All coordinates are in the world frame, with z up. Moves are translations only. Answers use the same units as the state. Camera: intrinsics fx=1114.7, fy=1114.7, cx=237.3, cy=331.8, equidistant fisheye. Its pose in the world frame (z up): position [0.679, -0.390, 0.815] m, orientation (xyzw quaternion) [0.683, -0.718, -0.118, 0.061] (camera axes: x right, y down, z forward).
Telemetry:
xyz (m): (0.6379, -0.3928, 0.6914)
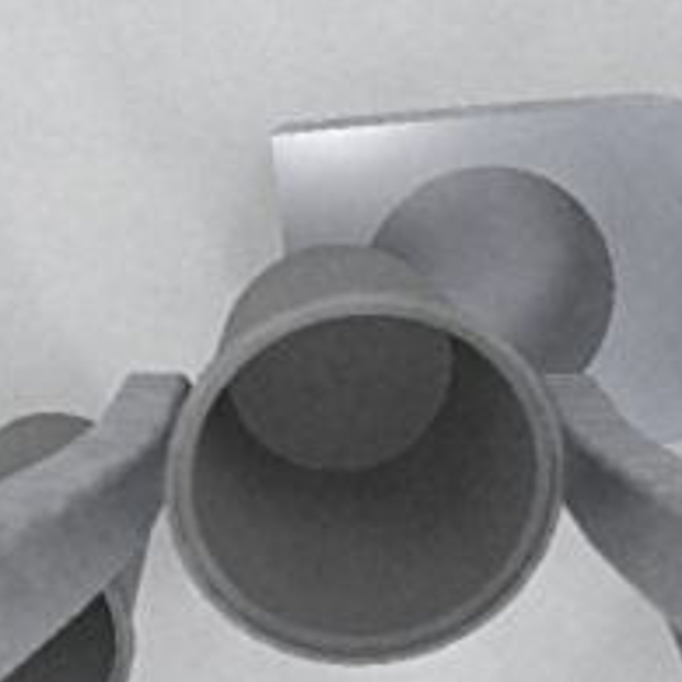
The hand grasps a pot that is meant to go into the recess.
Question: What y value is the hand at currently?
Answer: -0.3928 m
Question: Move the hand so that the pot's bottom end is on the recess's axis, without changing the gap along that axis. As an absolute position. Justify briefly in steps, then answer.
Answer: Now at (0.6379, -0.3928, 0.6914)
Move by (0.0085, -0.0212, 0.0000)
x: 0.6379 + 0.0085 = 0.6464
y: -0.3928 - 0.0212 = -0.4140
z: 0.6914 + 0.0000 = 0.6914
Answer: (0.6464, -0.4140, 0.6914)
